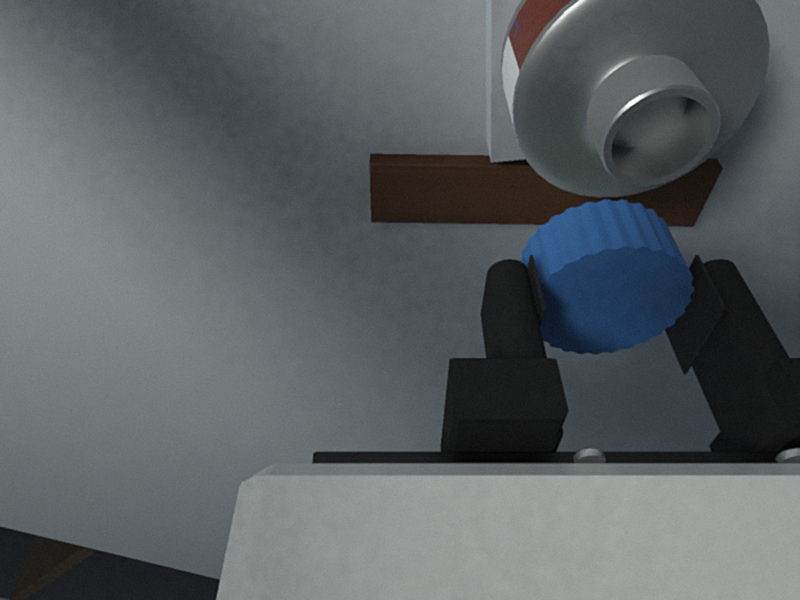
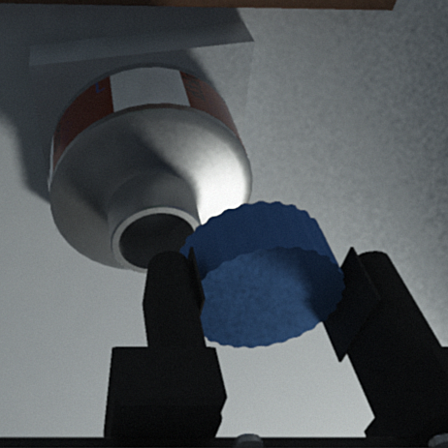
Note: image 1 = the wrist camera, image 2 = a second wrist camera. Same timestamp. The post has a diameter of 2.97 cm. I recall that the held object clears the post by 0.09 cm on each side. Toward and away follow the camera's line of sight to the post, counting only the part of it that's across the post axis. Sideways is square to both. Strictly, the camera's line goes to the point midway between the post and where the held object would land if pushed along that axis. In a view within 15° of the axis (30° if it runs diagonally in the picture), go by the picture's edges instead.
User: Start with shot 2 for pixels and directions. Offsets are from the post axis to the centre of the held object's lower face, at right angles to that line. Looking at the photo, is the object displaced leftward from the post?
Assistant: No

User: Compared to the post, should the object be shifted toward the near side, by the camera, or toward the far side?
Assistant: Toward the far side, 10.7 mm.

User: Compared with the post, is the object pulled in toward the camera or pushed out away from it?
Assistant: Pulled in
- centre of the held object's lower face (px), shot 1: (592, 258)
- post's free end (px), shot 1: (659, 140)
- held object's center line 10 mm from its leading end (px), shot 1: (602, 287)
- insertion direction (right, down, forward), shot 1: [0.00, -0.73, 0.69]
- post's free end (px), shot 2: (156, 242)
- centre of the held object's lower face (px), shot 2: (248, 256)
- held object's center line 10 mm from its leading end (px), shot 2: (257, 284)
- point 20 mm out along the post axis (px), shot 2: (164, 288)
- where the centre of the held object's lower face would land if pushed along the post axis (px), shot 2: (228, 197)
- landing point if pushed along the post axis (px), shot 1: (571, 197)

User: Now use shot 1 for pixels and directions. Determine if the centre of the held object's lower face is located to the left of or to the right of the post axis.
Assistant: left

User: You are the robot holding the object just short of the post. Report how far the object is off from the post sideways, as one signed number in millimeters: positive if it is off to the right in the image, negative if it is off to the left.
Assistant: -25.8 mm
